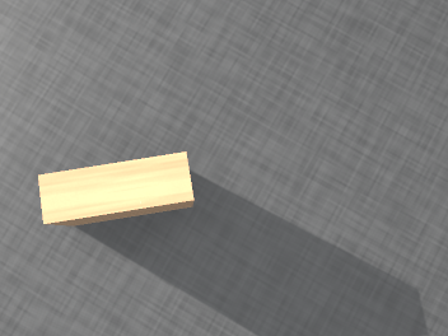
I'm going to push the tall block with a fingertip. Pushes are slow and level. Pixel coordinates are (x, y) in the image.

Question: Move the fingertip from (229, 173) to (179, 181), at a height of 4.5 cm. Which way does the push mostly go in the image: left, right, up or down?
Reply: left

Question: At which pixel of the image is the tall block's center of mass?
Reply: (123, 192)

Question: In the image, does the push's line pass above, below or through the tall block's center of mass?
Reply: Through it

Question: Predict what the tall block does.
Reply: It slides along with almost no turn.
